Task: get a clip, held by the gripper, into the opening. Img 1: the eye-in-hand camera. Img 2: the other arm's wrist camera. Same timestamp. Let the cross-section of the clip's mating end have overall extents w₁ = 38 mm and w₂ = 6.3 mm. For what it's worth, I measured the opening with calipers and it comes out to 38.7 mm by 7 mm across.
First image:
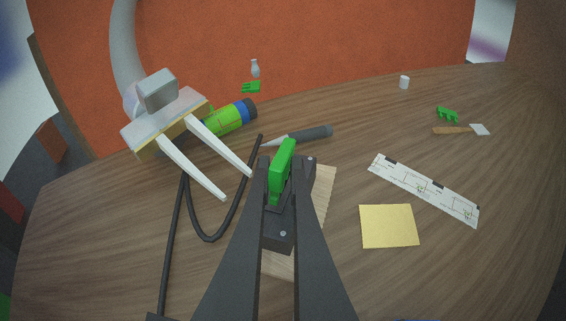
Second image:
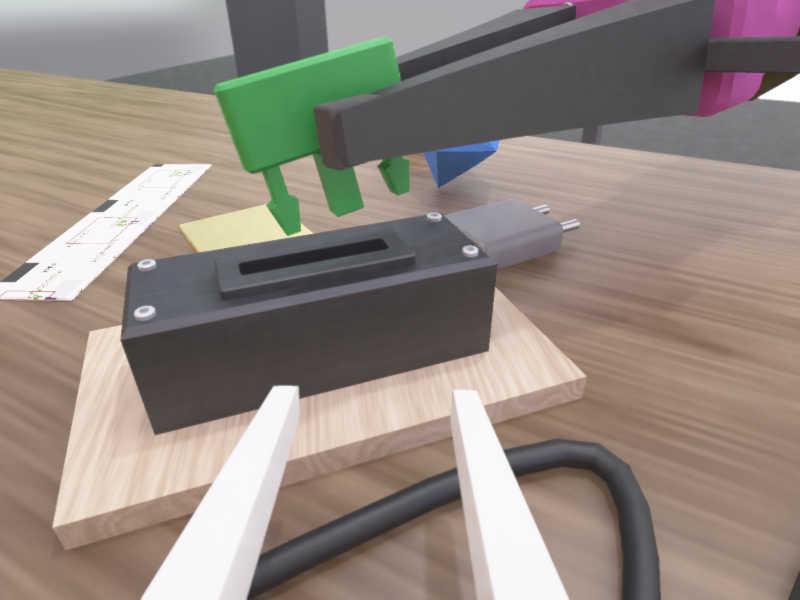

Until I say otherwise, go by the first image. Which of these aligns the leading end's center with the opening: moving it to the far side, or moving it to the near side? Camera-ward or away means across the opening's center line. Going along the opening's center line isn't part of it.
Far side

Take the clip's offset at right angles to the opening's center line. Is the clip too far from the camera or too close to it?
Too close to the camera, by 10.3 mm.

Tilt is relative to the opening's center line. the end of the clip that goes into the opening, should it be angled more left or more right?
right

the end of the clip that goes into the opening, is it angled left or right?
left

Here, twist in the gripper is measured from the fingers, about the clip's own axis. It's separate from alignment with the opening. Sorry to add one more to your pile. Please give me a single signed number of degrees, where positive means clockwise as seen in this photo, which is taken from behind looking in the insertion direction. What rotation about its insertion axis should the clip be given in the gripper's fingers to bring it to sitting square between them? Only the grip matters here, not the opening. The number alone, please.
-15

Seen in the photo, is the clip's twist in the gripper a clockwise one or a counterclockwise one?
It's a clockwise twist.

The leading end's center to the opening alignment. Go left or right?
Right

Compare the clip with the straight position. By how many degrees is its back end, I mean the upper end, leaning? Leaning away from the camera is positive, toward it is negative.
+6°

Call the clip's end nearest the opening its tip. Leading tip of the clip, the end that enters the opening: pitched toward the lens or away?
Toward the lens

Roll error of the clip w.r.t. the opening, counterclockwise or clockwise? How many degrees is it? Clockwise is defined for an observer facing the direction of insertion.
3 deg counterclockwise
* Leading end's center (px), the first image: (279, 189)
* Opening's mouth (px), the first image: (280, 186)
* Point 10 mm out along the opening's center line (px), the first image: (279, 179)
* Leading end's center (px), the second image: (347, 210)
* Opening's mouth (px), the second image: (315, 255)
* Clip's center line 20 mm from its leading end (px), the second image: (324, 133)
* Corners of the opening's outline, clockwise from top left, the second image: (237, 263), (381, 237), (390, 248), (240, 275)
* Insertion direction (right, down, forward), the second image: [0.01, 0.84, 0.54]
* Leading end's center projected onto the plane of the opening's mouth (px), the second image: (349, 244)
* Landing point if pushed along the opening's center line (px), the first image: (280, 196)

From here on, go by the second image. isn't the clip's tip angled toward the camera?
yes

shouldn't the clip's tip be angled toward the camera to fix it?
no

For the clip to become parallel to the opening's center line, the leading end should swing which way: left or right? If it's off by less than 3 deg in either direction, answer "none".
Left

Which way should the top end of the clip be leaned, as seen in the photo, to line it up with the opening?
Right
